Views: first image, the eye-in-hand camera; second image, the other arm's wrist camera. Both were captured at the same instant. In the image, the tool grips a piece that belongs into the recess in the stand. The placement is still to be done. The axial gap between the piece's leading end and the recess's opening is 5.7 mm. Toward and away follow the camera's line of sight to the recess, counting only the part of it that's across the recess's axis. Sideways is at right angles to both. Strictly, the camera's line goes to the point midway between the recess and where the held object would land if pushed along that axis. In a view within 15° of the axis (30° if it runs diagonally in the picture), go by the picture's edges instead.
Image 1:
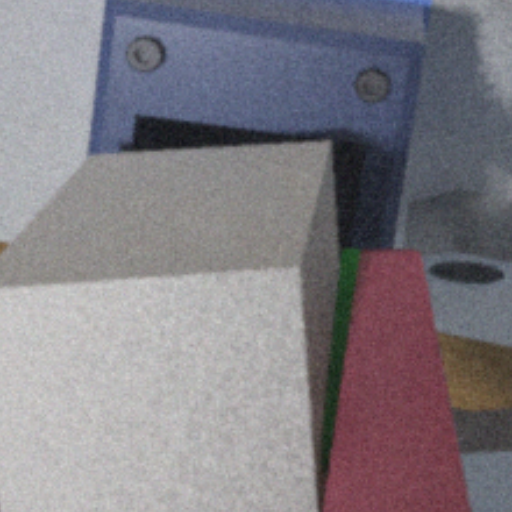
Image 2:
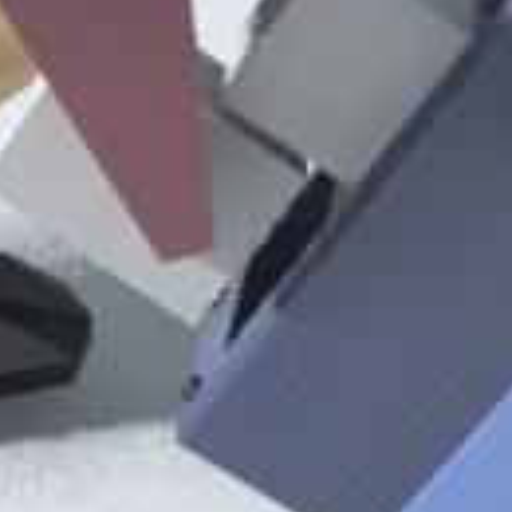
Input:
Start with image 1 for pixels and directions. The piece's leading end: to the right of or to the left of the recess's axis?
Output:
left

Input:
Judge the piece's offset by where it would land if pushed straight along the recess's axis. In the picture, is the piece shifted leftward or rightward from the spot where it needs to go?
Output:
It's shifted leftward.

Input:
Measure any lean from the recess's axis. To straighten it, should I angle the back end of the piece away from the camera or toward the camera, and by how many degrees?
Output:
Toward the camera, 2.2 degrees

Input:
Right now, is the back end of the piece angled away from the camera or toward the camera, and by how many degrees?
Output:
Away from the camera, 2.2 degrees

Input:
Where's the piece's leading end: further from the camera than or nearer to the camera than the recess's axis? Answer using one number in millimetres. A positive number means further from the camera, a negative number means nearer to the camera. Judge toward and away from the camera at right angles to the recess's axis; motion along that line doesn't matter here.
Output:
1

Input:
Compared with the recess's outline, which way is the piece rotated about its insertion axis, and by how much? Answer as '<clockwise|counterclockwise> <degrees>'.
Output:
counterclockwise 11.5

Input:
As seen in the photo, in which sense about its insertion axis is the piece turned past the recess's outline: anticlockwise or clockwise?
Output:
anticlockwise
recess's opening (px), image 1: [238, 236]
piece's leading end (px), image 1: [222, 256]
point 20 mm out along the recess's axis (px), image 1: [208, 307]
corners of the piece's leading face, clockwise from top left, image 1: [91, 154], [331, 140], [345, 351], [115, 370]
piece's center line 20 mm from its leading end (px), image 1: [186, 341]
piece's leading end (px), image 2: [251, 222]
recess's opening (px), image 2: [285, 242]
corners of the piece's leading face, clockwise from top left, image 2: [305, 123], [307, 179], [194, 327], [201, 261]
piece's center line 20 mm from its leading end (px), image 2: [130, 139]
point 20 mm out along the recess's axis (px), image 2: [163, 165]
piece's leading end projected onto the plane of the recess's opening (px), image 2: [285, 244]
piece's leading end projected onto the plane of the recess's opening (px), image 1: [230, 238]
